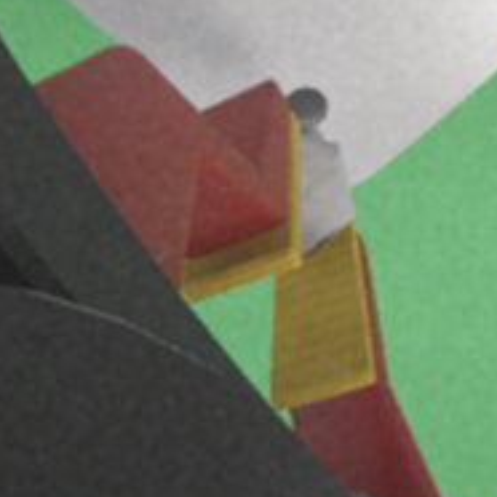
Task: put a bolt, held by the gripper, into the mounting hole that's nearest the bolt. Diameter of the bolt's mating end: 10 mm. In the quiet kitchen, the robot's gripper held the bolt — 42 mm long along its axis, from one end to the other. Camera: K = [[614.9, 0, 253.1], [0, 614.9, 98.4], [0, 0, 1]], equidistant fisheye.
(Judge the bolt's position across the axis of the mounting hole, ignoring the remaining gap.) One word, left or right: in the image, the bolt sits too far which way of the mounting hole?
left

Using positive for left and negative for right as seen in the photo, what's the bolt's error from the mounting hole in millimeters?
+2.0 mm

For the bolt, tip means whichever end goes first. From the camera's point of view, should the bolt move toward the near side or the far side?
Toward the far side.

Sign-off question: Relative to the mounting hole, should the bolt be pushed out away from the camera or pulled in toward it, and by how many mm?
Out away from the camera, 4.8 mm

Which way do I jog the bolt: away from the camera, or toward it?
away
